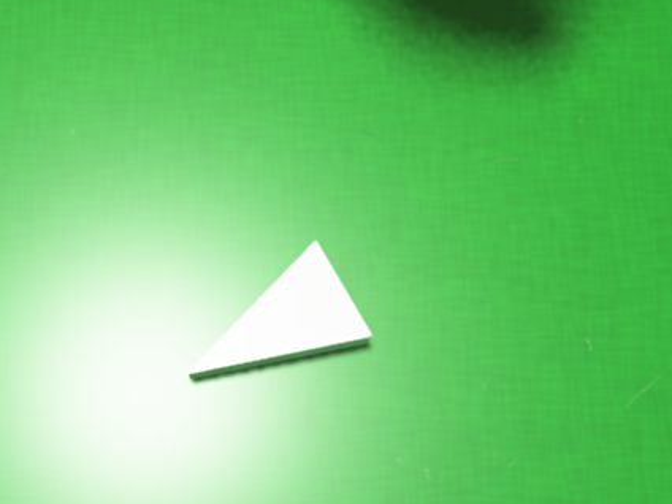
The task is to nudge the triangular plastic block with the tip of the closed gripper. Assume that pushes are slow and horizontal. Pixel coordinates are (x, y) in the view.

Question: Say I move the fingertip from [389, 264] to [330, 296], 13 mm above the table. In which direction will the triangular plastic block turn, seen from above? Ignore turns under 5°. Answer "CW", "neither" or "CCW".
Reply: neither
